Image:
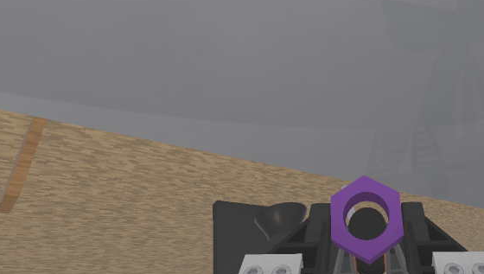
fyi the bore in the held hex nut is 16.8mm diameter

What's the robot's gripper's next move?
It's lined up and straight, so push it straight on.
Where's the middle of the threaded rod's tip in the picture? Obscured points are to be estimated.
(367, 226)
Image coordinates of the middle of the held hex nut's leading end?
(366, 223)
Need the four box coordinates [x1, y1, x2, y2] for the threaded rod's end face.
[349, 208, 384, 245]
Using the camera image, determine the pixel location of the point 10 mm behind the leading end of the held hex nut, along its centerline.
(366, 217)
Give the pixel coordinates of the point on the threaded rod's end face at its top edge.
(367, 208)
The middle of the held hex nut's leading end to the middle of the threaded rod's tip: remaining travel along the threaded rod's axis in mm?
Unclear when looking along the axis: about 0 to 12 mm. A side view would settle it.
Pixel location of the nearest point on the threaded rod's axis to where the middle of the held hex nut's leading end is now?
(366, 222)
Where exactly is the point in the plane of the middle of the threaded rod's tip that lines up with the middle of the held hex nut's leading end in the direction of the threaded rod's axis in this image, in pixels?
(367, 226)
